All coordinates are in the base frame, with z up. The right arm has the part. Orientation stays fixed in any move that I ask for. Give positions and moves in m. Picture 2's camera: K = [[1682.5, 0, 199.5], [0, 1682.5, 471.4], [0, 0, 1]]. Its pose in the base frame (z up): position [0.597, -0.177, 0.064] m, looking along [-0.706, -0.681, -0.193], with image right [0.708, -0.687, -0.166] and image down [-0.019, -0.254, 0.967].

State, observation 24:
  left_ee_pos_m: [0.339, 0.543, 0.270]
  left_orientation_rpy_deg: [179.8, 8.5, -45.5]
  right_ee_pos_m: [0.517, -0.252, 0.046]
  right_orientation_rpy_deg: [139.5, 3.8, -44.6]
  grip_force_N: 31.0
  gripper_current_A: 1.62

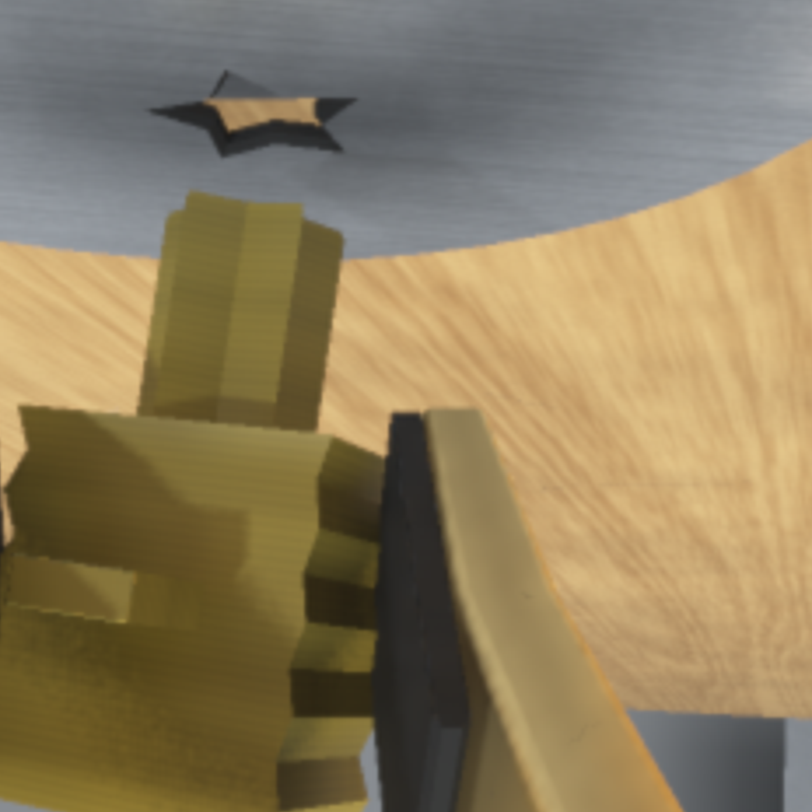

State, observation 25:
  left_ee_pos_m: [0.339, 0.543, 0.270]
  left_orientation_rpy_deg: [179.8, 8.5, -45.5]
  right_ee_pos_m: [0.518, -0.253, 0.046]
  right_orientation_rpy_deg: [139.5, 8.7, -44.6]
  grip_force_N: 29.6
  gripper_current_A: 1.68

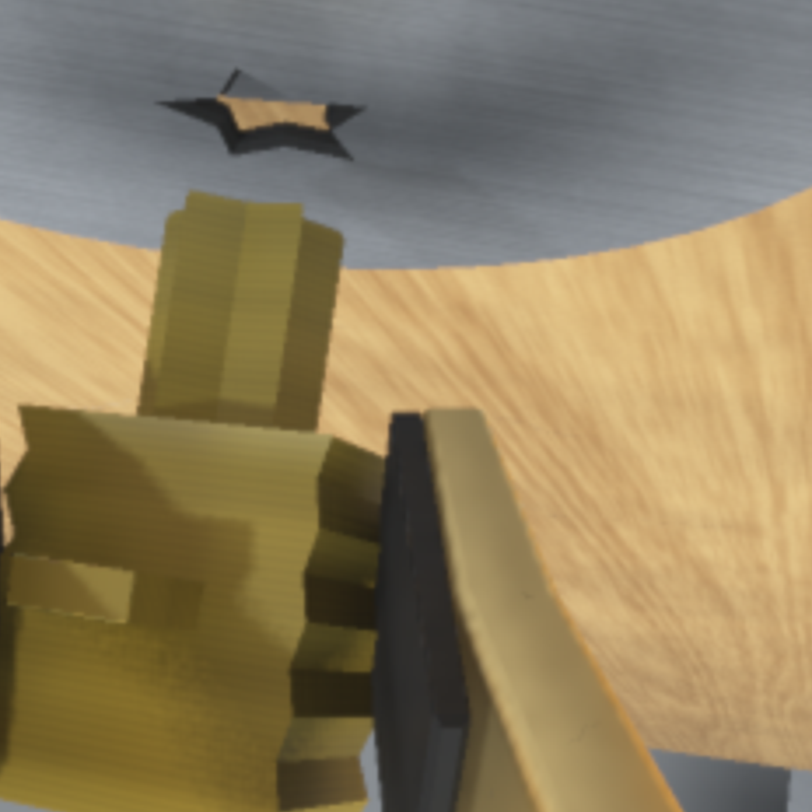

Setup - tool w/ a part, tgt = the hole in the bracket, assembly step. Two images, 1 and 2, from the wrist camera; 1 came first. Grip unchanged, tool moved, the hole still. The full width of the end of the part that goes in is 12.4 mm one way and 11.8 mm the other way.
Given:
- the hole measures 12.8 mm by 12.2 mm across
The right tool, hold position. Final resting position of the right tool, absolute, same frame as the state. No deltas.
[0.518, -0.253, 0.046]
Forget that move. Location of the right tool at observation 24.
[0.517, -0.252, 0.046]
